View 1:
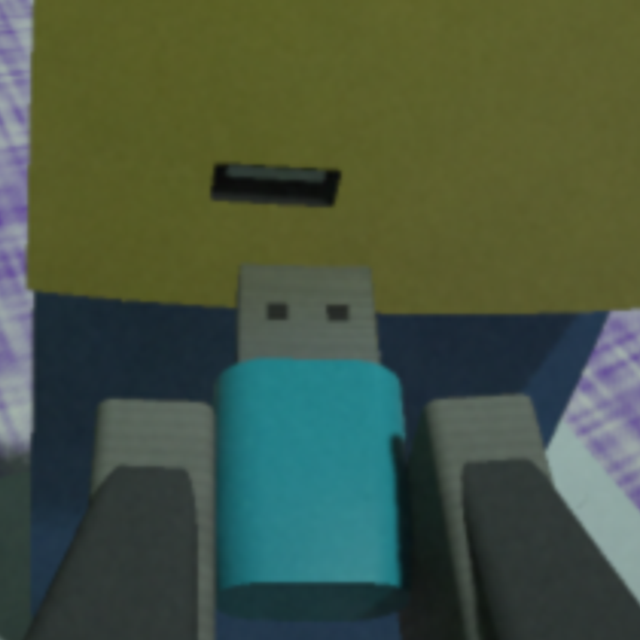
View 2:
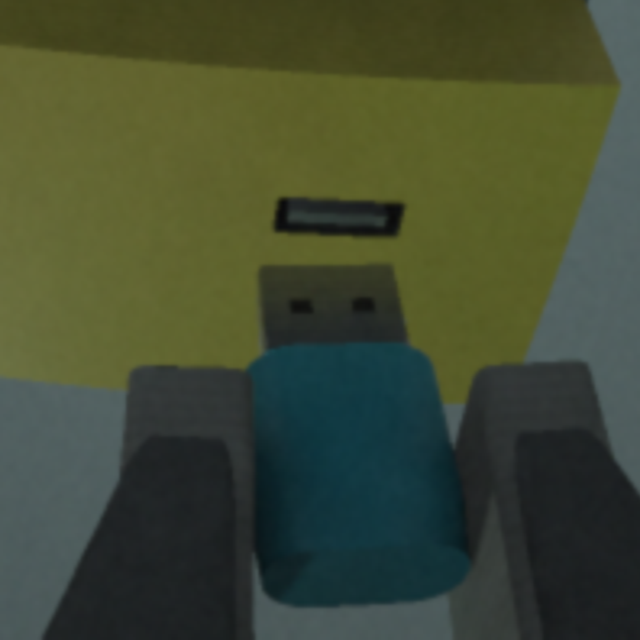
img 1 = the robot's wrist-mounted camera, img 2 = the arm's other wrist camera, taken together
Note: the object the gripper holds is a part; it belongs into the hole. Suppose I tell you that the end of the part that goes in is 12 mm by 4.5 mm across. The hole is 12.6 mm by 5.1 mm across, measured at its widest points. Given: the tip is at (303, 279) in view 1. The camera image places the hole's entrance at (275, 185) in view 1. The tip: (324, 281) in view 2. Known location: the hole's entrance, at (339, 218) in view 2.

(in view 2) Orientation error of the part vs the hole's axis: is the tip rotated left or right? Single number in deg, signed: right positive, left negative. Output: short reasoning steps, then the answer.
Tip at (324, 281)
30 mm back along its center line: (362, 546)
If it were straight, that would be at (343, 567)
The difference has a component of 19.8 px right
At about 14.14 px/mm, that's 19.8 / 14.14 = 1.4 mm
Its tail end leans asin(1.4 / 30) = 3° that way, so its tip points left
Answer: -3
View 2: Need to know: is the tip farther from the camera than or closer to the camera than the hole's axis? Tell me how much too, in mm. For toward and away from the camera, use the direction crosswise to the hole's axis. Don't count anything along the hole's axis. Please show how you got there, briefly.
View 2: tip at (324, 281), hole at (339, 218)
View 1: tip at (303, 279), hole at (275, 185)
Let g be the gap along the axis, d the offset away from view 2's camera, and s the offset to the right in view 2
s ≈ -1.9 mm
In view 2 it looks 5.7 mm out along the axis: 0.7 g + 0.71 d + 0.01 s = 5.7
In view 1 it looks 9.1 mm out along the axis: 0.65 g - 0.76 d = 9.1
Solving: g = 10.9 mm, d = -2.7 mm
Answer: 2.7 mm closer
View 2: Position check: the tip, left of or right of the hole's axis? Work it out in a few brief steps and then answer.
Tip at (324, 281), hole at (339, 218)
Gap along the axis ≈ 10.9 mm
Pushed straight in, it lands at (318, 200)
Its miss has a component of 19.3 px left
Scale that way ≈ 10.36 px/mm
Offset = 19.3 / 10.36 = 1.9 mm
Answer: left
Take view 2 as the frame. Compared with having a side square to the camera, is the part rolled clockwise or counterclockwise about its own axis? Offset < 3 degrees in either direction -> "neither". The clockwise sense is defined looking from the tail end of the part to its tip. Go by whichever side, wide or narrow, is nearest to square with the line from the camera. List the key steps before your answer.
Across its tip, its midline runs from (256, 282) to (390, 280)
Square to the camera, that would run from (257, 291) to (390, 271)
So it's rolled about 10° clockwise
Answer: clockwise
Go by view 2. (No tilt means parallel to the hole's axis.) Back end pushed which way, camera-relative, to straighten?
Away from the camera.
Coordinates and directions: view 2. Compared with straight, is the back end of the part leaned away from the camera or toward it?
Toward the camera
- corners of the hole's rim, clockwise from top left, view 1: (214, 161), (342, 169), (334, 207), (208, 200)
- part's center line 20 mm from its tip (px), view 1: (308, 462)
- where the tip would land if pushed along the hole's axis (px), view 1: (295, 203)
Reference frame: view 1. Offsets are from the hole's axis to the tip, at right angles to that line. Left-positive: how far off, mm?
-1.8 mm
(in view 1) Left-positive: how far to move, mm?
1.8 mm
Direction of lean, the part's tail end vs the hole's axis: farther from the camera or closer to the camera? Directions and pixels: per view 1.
farther
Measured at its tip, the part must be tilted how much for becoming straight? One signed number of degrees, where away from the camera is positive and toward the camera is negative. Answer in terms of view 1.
+5°
